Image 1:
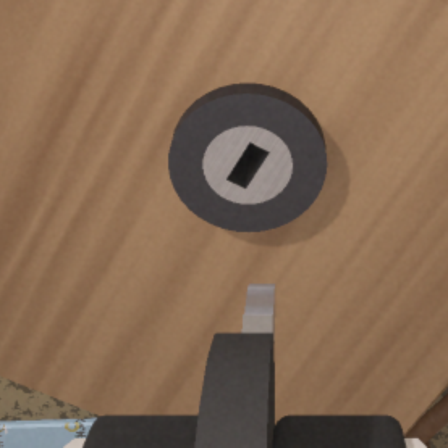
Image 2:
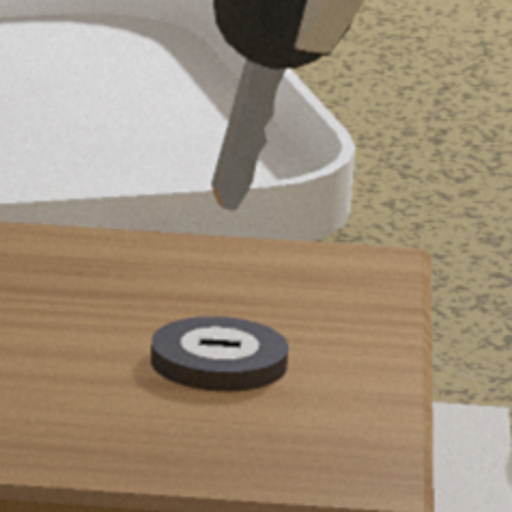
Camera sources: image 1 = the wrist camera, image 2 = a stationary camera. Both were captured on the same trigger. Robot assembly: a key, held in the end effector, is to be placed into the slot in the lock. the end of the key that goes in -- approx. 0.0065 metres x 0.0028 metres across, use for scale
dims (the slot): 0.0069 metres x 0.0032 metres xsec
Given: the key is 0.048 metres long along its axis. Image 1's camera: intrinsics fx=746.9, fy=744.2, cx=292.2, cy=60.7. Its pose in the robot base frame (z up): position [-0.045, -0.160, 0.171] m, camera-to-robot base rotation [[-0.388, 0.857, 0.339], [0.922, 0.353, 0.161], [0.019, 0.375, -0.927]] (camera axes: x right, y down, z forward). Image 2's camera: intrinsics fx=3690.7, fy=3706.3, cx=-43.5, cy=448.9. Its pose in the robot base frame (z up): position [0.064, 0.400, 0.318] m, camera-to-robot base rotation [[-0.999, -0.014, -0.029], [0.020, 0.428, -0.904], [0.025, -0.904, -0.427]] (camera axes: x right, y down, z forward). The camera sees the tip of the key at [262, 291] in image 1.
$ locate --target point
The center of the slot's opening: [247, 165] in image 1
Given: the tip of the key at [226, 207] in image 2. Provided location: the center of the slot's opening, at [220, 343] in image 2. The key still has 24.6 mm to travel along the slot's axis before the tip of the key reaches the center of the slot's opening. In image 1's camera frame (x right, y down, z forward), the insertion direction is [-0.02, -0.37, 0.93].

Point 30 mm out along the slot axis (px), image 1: [236, 313]
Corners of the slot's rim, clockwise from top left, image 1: [249, 141], [270, 151], [245, 189], [225, 179]
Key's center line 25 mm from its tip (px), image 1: [250, 434]
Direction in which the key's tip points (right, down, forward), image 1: [0.00, -0.13, 0.99]
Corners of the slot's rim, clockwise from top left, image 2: [199, 338], [241, 340], [241, 348], [198, 345]
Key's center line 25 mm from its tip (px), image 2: [269, 55]
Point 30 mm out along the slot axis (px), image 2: [230, 168]
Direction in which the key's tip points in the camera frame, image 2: [-0.25, 0.92, 0.30]
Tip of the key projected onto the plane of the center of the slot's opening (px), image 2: [218, 350]
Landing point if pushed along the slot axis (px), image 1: [266, 176]

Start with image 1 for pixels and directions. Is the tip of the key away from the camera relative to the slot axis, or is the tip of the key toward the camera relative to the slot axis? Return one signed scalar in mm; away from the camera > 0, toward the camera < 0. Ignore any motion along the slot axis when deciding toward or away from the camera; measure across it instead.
+2

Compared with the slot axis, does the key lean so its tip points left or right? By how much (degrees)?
Right, 2 degrees

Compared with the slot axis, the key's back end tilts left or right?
Left

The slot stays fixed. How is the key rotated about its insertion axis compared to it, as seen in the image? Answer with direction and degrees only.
counterclockwise 30 degrees

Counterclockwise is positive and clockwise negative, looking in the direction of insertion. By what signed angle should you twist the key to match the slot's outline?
-30°

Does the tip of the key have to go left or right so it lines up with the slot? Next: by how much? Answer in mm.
Left, 3 mm

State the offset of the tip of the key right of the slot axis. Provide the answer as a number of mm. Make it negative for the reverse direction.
+3

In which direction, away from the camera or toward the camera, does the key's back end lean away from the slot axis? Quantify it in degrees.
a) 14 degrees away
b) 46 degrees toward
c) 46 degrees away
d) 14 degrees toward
d

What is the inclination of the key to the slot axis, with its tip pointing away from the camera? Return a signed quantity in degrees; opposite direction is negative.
+14

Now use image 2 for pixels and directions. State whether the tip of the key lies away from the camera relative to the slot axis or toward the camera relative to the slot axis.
Toward

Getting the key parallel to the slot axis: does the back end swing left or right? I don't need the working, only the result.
Left
